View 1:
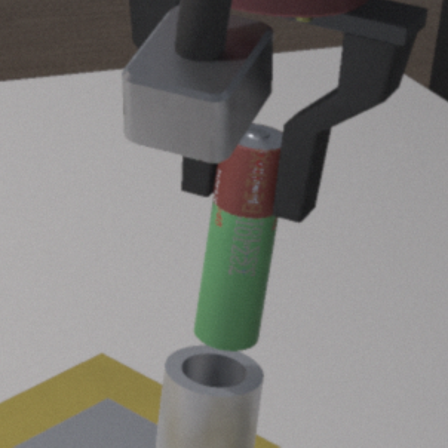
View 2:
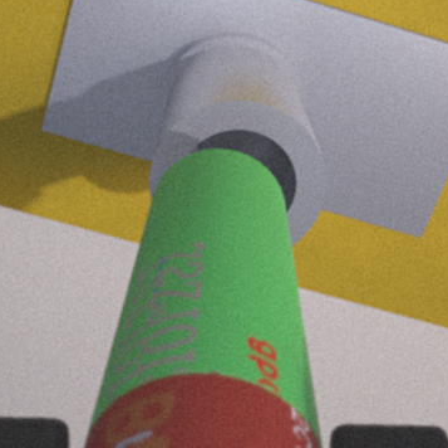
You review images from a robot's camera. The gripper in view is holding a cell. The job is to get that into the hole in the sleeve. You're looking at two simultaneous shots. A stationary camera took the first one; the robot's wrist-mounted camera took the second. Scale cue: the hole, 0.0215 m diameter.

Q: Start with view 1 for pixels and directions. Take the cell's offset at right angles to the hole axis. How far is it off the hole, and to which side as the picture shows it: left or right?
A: 2.4 mm to the right
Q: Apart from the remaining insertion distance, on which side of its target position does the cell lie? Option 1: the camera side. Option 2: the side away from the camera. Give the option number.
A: 1
